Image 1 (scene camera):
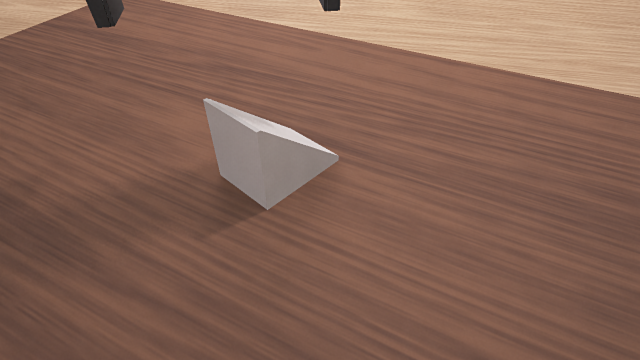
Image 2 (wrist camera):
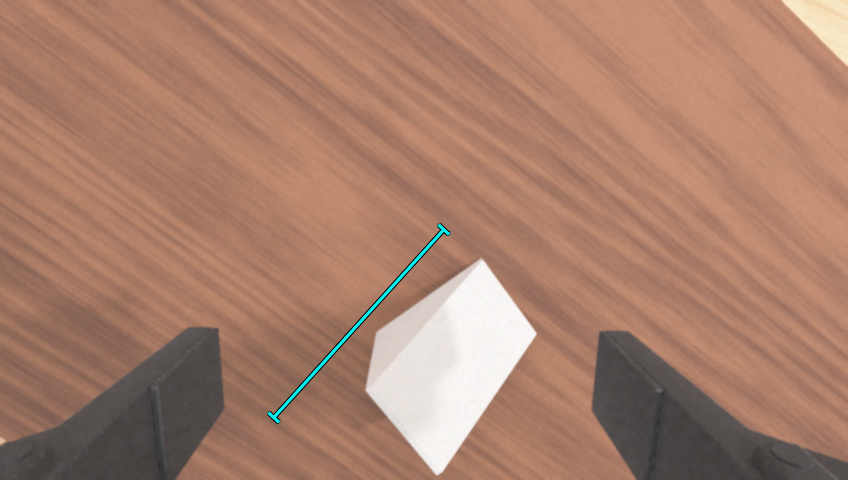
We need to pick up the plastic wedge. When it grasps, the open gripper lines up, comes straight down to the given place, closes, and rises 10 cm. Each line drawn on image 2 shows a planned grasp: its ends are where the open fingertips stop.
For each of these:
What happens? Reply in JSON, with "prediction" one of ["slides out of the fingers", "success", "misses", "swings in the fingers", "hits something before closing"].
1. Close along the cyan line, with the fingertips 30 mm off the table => {"prediction": "misses"}
